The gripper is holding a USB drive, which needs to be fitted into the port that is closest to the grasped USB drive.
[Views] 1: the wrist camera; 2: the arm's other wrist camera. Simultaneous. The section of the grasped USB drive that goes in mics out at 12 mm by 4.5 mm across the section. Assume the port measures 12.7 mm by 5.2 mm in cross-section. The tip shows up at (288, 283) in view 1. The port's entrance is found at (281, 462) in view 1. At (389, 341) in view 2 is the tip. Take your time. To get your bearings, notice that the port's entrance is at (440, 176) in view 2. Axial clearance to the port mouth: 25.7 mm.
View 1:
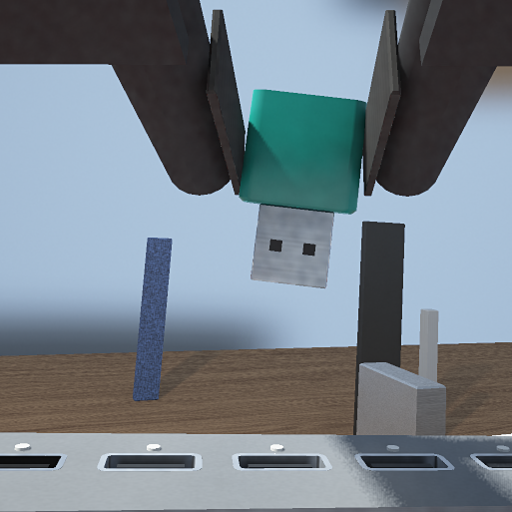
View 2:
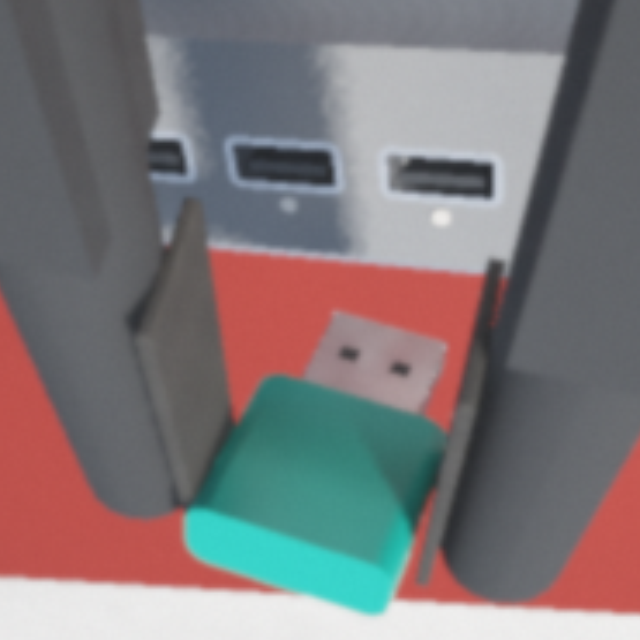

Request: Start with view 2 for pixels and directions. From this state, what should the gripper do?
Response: Tilt the USB drive's back end 3° right, pivoting on its tip. Turn it 10° counterclockwise, as seen from its back end. Shift the USB drive 1.0 mm left and 2.8 mm to the near side. Then guide it straight in.
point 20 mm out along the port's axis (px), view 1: (289, 323)
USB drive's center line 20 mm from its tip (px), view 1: (302, 159)
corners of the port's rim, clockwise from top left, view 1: (237, 455), (319, 455), (326, 468), (240, 468)
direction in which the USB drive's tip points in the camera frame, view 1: [-0.12, 0.98, -0.15]
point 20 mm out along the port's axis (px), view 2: (400, 284)
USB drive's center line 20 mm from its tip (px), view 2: (324, 480)
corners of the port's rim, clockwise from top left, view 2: (385, 153), (495, 161), (495, 200), (388, 191)
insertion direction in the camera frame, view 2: [0.28, -0.71, 0.65]
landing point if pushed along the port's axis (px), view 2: (441, 198)
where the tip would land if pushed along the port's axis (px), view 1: (278, 455)
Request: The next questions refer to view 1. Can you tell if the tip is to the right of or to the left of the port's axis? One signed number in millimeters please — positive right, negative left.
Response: -0.5
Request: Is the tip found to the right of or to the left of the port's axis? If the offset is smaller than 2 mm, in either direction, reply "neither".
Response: neither
